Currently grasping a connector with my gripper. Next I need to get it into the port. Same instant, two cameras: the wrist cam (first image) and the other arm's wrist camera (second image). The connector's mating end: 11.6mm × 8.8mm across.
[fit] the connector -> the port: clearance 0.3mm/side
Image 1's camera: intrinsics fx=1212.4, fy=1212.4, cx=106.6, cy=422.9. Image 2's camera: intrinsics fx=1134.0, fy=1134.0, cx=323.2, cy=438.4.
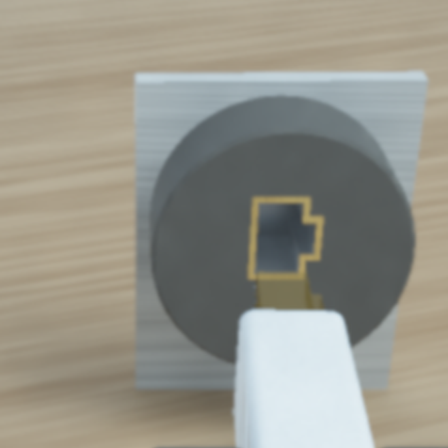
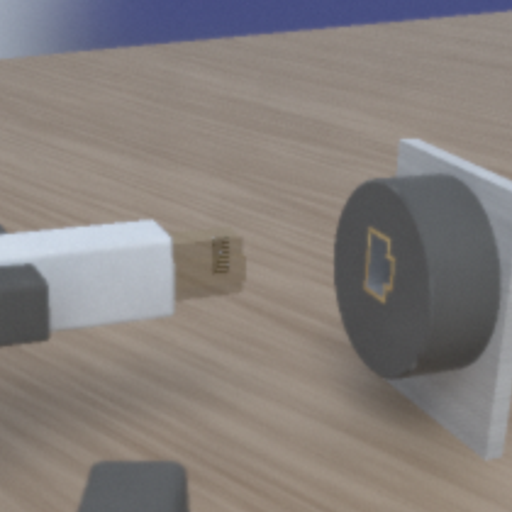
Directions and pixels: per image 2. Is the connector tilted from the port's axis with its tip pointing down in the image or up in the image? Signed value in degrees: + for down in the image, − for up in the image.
-1
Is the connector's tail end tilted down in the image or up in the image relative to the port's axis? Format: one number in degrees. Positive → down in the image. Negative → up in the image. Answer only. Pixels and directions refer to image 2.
1
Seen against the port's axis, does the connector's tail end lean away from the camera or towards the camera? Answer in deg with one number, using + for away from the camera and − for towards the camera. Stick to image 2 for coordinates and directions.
2
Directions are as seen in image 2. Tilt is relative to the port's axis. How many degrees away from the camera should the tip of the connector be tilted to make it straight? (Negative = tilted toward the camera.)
2°
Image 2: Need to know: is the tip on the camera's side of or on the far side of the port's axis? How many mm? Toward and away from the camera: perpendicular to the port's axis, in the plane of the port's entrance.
far side, 2.2 mm
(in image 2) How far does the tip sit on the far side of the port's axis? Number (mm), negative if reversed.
2.2
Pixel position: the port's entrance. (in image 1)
(278, 238)
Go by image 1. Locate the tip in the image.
(278, 309)
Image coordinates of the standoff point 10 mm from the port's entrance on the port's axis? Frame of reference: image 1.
(285, 265)
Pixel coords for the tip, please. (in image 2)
(236, 259)
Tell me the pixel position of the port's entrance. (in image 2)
(377, 265)
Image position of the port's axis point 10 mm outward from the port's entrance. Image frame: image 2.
(334, 269)
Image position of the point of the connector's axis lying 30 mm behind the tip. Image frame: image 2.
(88, 276)
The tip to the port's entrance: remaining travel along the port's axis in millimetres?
30.5 mm
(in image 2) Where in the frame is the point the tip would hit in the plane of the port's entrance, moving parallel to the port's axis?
(370, 245)
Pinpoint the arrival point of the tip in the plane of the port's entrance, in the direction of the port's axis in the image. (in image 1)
(257, 220)
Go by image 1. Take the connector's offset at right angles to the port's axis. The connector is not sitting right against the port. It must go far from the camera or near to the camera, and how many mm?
Far from the camera, by 4.0 mm.
